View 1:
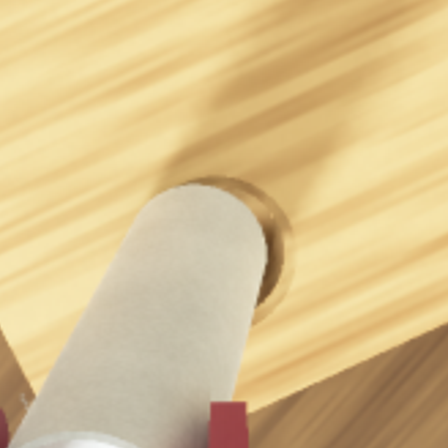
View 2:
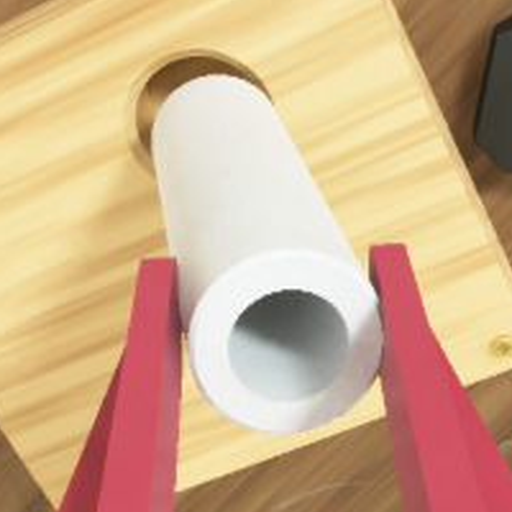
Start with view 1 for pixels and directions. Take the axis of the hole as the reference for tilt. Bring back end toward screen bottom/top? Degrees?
Toward screen top, 6°

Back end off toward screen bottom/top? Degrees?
Toward screen bottom, 6°

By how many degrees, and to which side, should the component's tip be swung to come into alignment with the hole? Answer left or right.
10 degrees, left

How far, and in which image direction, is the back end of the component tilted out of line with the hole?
10° to the left

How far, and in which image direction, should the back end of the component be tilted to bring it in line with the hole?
10° to the right

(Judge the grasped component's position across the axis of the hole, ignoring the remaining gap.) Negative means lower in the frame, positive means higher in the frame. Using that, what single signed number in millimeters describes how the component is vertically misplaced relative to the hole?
+1.7 mm

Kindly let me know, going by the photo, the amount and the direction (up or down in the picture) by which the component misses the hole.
Up, 1.7 mm

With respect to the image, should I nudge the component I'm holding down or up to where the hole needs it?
down

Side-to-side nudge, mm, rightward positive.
3.2 mm
